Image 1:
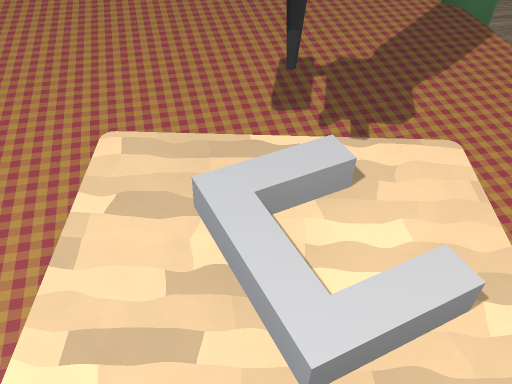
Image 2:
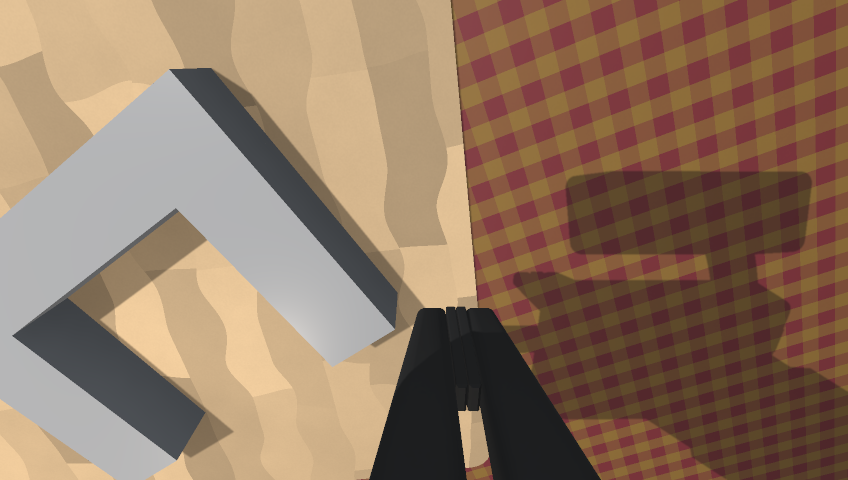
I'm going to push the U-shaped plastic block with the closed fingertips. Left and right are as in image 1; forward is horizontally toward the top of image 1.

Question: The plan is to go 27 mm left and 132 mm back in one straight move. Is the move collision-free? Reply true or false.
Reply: true
